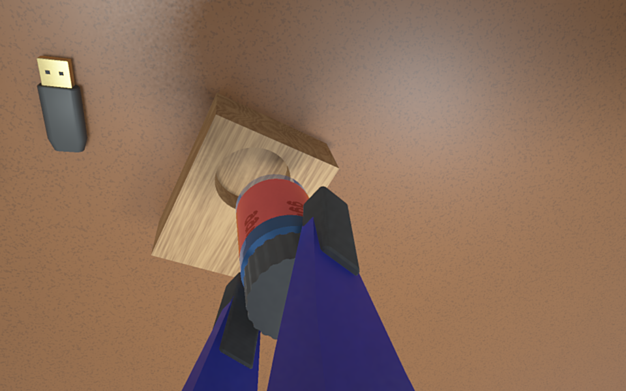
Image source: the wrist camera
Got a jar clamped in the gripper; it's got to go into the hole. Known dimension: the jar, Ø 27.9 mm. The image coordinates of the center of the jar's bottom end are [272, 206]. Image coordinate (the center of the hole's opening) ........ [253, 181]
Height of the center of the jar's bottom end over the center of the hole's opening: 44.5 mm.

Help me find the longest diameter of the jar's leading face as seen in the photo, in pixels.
63 px
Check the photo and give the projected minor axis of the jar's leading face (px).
56 px
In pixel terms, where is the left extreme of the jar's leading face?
[241, 211]
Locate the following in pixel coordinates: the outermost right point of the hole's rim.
[290, 176]
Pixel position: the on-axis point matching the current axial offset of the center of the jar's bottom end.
[260, 238]
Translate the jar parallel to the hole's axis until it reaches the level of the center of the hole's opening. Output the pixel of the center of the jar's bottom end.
[263, 154]
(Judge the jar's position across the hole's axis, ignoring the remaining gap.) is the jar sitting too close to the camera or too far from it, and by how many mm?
too close to the camera, 14.3 mm
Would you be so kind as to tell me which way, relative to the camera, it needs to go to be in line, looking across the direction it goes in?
Away from the camera
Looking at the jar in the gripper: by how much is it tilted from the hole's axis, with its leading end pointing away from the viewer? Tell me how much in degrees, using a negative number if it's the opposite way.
9
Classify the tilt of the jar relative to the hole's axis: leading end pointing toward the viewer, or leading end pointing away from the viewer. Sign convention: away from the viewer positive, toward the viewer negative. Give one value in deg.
9
